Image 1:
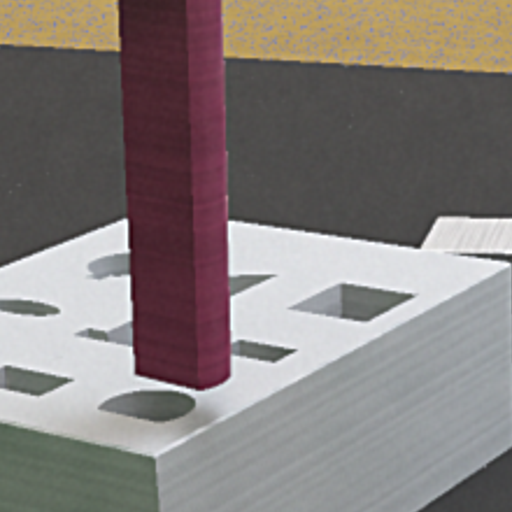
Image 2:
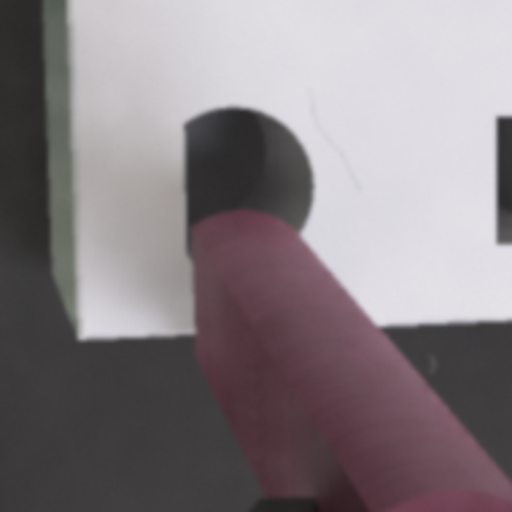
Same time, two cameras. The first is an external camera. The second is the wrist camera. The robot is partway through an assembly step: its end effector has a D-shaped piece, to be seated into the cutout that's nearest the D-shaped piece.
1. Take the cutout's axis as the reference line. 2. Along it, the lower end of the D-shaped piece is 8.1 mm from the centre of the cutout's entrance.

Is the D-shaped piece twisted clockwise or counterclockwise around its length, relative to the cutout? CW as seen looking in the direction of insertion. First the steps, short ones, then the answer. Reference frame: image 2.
Across its tip, its midline runs from [175, 295] to [303, 286]
Matched to the cutout, that would run from [175, 293] to [303, 288]
So it's rolled about 2° counterclockwise
So: Counterclockwise
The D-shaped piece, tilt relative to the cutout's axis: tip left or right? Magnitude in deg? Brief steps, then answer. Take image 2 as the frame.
Tip at [239, 290]
50 mm back along its center line: [327, 425]
If it were straight, that would be at [326, 395]
The difference has a component of 1.1 px right
At about 11.67 px/mm, that's 1.1 / 11.67 = 0.1 mm
Its back end leans asin(0.1 / 50) = 0° that way
So: 0 degrees
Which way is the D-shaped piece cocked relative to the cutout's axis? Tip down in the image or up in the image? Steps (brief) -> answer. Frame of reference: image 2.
Tip at [239, 290]
50 mm back along its center line: [327, 425]
If it were straight, that would be at [326, 395]
The difference has a component of 30.3 px down in the image
At about 11.54 px/mm, that's 30.3 / 11.54 = 2.6 mm
Its back end leans asin(2.6 / 50) = 3° that way, so its tip points up in the image
So: Up
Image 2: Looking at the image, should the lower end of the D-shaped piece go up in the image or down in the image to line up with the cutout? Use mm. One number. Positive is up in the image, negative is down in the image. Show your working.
Tip at [239, 290], cutout at [233, 189]
Gap along the axis ≈ 8.1 mm
Pushed straight in, it lands at [229, 277]
Its miss has a component of 88.2 px down in the image
Scale that way ≈ 9.11 px/mm
Offset = 88.2 / 9.11 = 9.7 mm
So: +9.7
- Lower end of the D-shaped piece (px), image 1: [183, 374]
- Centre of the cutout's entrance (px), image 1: [146, 406]
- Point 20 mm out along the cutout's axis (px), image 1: [137, 302]
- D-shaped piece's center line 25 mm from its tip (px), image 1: [178, 240]
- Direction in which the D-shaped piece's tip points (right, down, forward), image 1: [-0.01, 0.93, 0.36]
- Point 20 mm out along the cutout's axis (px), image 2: [262, 216]
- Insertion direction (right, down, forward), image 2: [-0.20, -0.20, 0.96]
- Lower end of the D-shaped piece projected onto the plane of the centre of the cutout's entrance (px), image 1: [186, 416]
